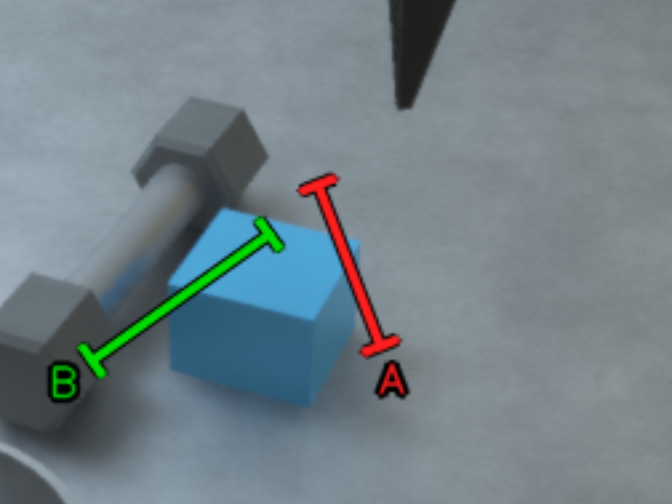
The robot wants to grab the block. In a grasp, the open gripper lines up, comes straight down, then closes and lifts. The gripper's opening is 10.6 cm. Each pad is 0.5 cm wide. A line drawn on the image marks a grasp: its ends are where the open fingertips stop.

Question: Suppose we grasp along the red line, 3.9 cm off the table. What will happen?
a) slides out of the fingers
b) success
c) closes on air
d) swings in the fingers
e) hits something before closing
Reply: a
